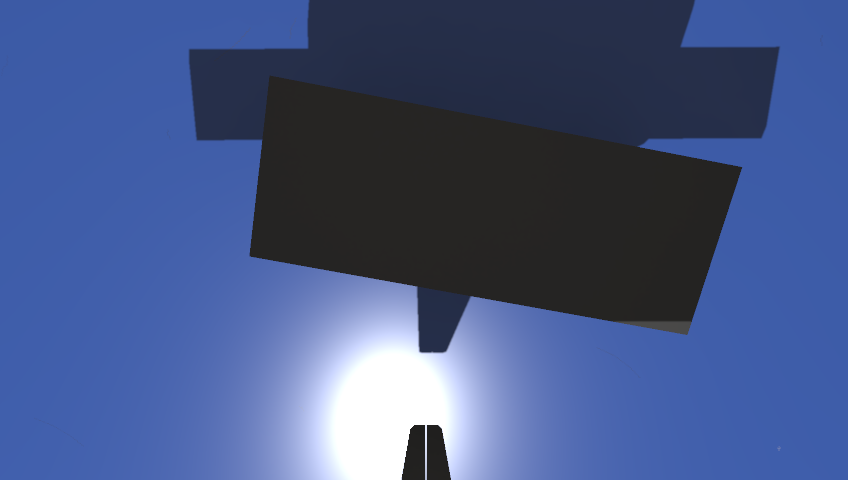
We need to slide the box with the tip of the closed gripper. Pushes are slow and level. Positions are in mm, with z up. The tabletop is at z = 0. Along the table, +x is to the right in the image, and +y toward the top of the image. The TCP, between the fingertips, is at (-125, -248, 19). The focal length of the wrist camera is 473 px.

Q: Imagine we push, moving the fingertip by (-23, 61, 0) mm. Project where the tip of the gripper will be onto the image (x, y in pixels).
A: (314, 163)

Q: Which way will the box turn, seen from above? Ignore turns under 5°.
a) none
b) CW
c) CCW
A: b

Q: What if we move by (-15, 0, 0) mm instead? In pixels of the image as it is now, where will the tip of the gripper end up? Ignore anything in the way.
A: (359, 431)

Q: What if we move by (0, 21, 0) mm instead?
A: (426, 345)

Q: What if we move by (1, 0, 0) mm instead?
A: (428, 431)
